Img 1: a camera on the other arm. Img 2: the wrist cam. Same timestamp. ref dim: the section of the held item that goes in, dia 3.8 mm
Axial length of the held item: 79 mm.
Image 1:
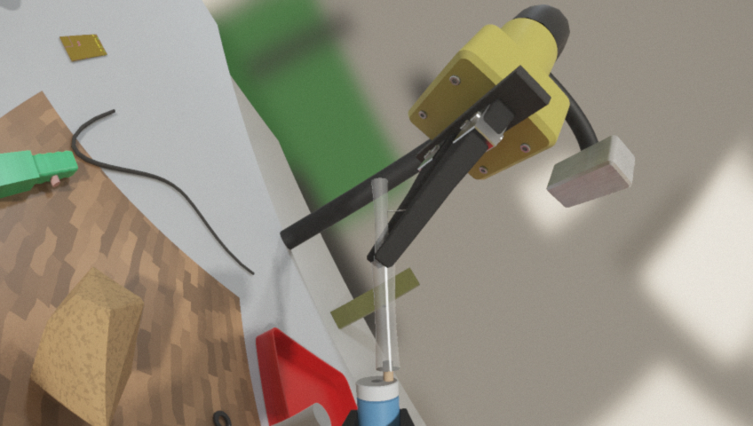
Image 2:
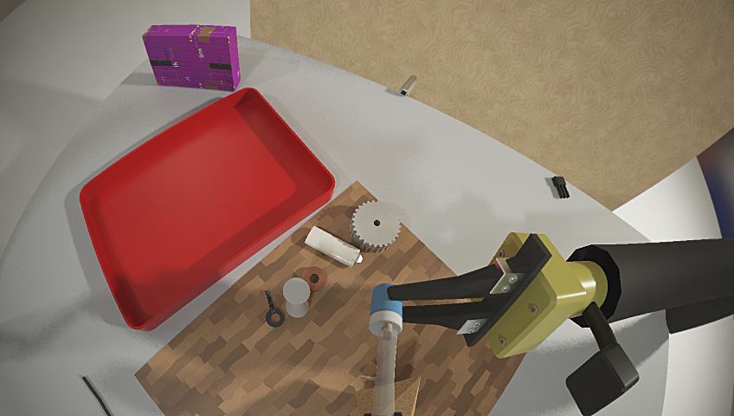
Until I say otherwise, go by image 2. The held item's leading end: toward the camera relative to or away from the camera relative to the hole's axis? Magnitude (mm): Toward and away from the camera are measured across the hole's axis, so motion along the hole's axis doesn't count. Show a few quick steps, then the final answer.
Image 2: leading end at (388,325), hole at (385,329)
Image 1: leading end at (388,380), hole at (376,380)
Let g be the gap along the axis, d the offset away from image 2's camera, and s the offset to the right in image 2
s ≈ 1.2 mm
In image 2 it looks -2.1 mm out along the axis: 0.85 g + 0.53 d = -2.1
In image 1 it looks 4.4 mm across the axis (right is positive): -0.98 d + 0.19 s = 4.4
Solving: g = 0.2 mm, d = -4.3 mm
Answer: 4.3 mm toward

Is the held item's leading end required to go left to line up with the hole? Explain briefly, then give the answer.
Leading end at (388,325), hole at (385,329)
Gap along the axis ≈ 0.2 mm
Pushed straight in, it lands at (388,324)
Its miss has a component of 2.6 px right
Scale that way ≈ 2.11 px/mm
Offset = 2.6 / 2.11 = 1.2 mm
Answer: yes
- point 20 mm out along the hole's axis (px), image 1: (374,330)
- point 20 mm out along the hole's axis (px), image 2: (383,366)
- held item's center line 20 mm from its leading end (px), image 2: (386,362)
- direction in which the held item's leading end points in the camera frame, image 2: [0.07, -0.56, 0.83]
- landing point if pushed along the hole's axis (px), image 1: (388,380)

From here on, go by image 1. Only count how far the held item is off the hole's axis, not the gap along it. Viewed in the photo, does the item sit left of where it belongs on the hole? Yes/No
No

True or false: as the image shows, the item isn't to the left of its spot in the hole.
True
